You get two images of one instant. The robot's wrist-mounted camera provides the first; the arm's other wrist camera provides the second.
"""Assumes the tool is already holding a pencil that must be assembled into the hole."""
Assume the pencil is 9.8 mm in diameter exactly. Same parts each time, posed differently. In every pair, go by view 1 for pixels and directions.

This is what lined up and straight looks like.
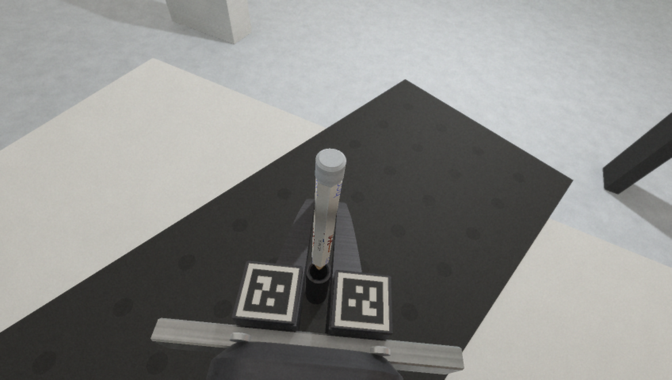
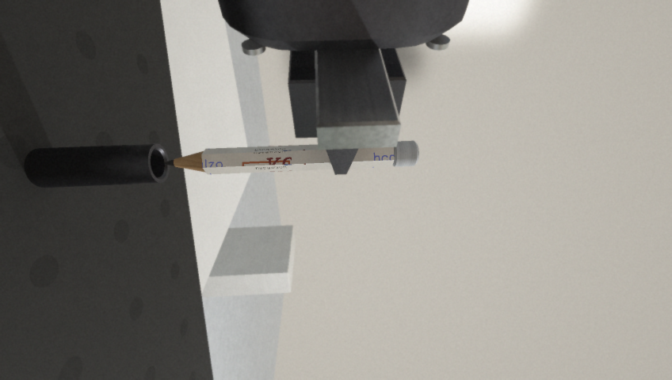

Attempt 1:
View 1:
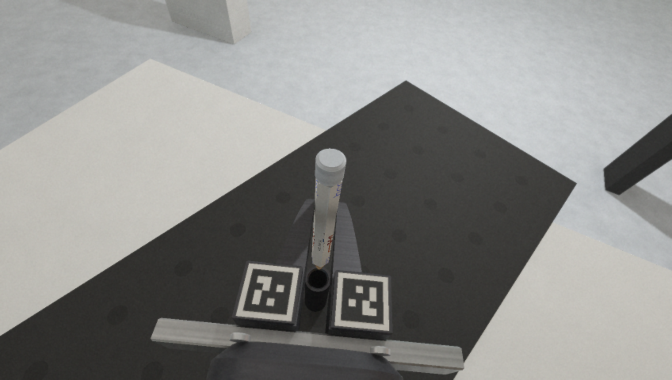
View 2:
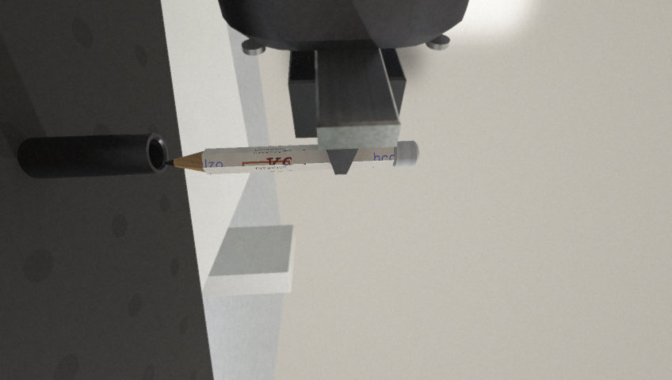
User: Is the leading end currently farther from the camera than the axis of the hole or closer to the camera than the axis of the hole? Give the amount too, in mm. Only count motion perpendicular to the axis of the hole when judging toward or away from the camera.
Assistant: farther, 5.2 mm
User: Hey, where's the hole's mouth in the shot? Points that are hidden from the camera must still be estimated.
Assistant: (318, 278)
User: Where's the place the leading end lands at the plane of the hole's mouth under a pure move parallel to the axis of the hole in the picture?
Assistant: (318, 269)
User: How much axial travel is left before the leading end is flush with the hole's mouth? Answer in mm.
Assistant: 0.1 mm

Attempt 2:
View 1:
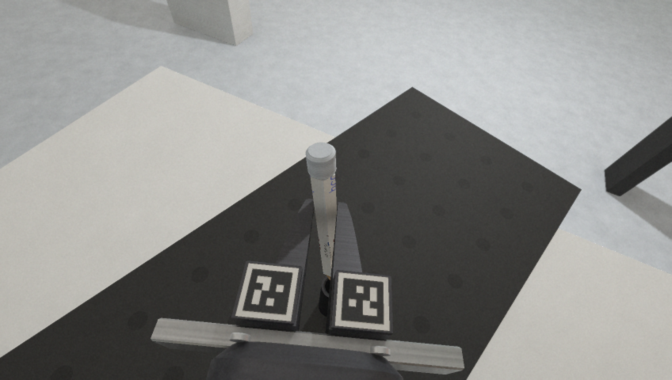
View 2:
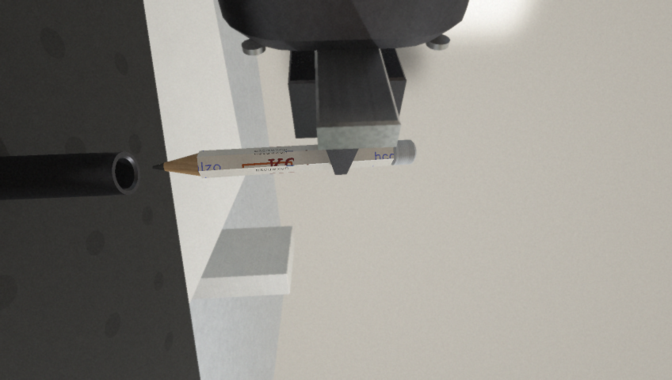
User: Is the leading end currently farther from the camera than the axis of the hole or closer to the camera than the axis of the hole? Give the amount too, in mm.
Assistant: closer, 0.9 mm
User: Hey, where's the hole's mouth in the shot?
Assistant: (334, 285)
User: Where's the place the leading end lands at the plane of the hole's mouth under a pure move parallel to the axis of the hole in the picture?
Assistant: (331, 286)
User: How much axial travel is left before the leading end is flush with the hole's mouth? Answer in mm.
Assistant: 8.5 mm

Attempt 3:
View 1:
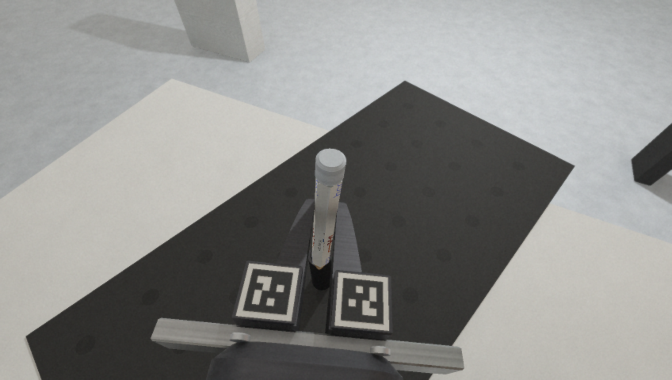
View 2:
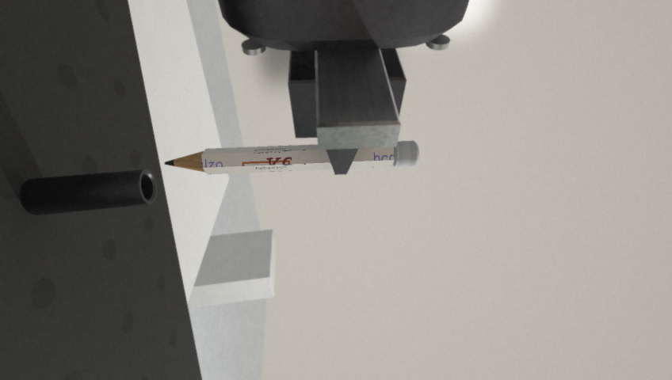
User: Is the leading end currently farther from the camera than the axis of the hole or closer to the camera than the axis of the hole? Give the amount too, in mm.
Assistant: closer, 14.5 mm
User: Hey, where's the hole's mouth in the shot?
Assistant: (319, 255)
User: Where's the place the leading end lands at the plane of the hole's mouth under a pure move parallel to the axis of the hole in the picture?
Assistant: (319, 277)
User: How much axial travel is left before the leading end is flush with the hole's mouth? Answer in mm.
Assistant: 12.5 mm
